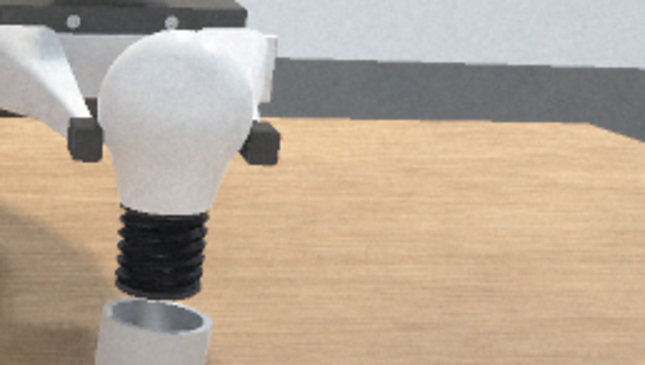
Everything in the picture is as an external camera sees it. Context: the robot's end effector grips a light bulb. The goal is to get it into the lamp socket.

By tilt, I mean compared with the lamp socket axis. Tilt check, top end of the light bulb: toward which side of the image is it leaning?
Left

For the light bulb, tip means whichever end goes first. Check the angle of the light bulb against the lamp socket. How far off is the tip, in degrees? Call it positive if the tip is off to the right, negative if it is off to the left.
+4°

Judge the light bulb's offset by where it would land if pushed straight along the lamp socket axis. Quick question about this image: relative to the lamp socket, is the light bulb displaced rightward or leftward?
It's displaced leftward.
